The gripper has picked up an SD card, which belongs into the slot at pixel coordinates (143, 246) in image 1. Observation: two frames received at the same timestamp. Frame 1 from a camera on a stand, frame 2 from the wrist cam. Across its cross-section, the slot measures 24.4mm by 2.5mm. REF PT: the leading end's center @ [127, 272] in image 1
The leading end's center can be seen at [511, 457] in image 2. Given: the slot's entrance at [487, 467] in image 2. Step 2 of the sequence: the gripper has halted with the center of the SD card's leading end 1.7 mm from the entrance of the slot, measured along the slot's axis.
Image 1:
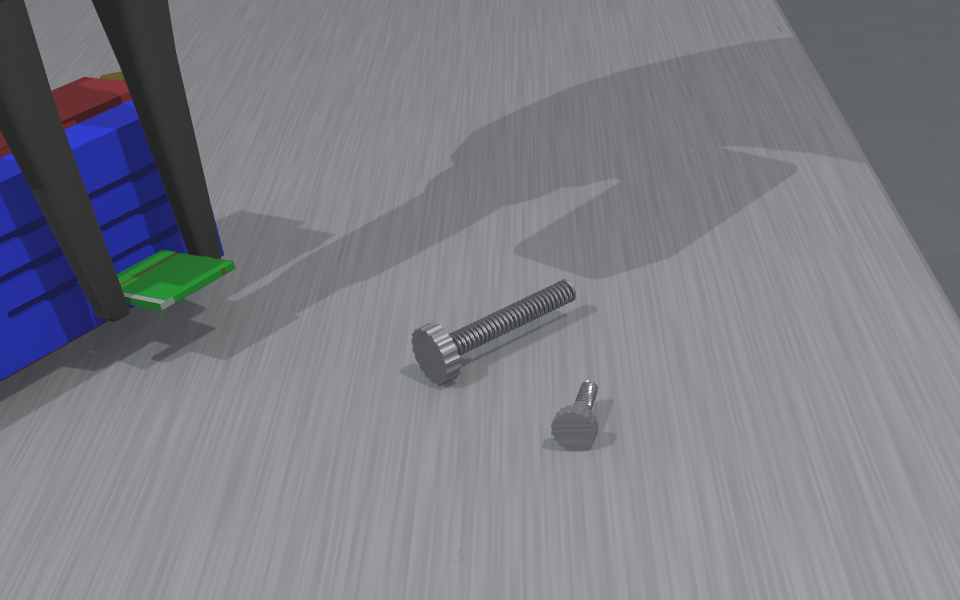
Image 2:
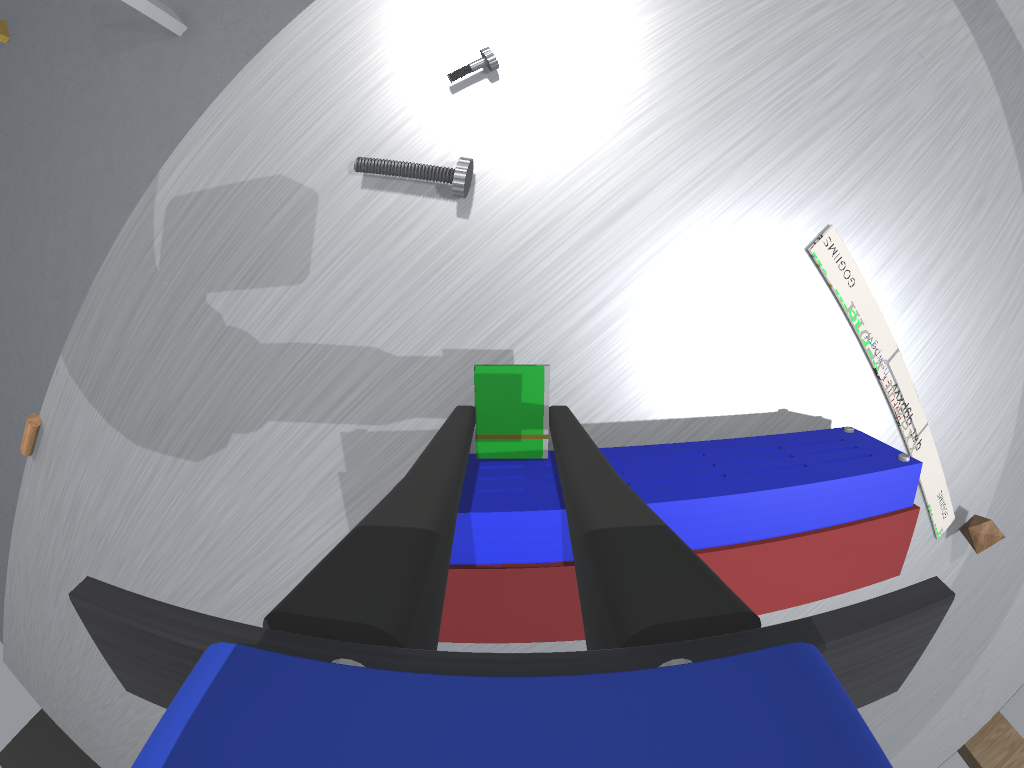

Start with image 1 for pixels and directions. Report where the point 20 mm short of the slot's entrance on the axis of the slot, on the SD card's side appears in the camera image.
[191, 256]

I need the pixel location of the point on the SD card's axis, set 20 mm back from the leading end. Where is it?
[170, 280]

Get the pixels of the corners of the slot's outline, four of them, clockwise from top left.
[105, 260], [176, 223], [178, 231], [108, 269]

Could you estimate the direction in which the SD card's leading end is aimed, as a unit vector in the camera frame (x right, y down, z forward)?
[-0.71, -0.11, 0.69]

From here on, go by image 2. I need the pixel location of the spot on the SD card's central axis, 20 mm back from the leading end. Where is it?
[511, 401]

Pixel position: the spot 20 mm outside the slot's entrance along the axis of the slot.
[483, 409]

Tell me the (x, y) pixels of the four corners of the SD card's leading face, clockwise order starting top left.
[476, 456], [547, 456], [547, 458], [476, 458]

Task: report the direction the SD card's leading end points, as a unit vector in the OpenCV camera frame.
[0.00, 0.96, 0.27]

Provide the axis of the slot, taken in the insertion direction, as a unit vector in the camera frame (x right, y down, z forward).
[0.05, 0.98, 0.20]

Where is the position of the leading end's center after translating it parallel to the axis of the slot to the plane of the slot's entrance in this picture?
[512, 462]

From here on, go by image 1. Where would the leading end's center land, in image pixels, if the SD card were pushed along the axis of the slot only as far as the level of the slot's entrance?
[123, 271]

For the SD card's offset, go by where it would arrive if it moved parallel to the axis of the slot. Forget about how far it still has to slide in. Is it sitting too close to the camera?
Yes

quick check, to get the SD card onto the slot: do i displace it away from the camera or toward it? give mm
away from the camera, 5 mm

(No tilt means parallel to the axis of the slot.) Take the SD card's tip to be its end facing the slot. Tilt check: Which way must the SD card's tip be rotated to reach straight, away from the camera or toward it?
The tip must be rotated 4.8° toward the camera.

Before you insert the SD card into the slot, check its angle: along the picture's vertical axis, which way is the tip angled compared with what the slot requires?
Down

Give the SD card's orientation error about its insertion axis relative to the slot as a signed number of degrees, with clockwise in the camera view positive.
-1.6°

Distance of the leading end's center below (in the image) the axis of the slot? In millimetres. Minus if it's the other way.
8

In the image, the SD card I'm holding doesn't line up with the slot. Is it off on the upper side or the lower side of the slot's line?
lower

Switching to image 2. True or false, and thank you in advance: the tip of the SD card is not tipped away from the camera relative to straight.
False

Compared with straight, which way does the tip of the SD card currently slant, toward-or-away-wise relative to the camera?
Away from the camera
